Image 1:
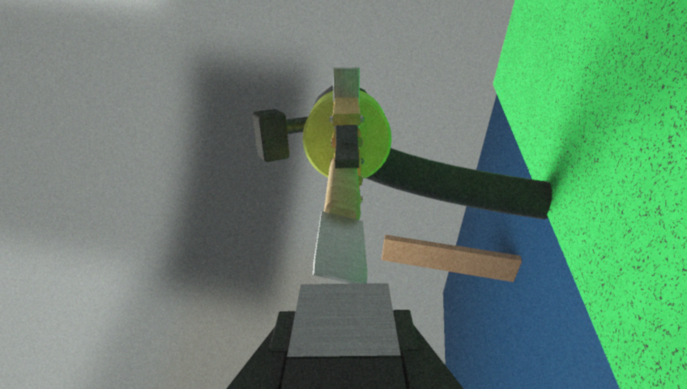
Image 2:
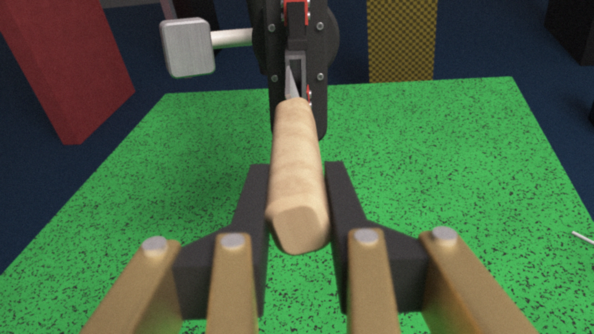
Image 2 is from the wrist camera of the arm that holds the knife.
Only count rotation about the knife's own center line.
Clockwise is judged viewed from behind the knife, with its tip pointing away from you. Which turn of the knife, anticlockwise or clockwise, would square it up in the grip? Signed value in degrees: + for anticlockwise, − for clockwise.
-16
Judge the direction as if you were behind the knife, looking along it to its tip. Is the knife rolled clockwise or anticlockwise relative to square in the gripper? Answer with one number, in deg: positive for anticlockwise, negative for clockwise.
+16
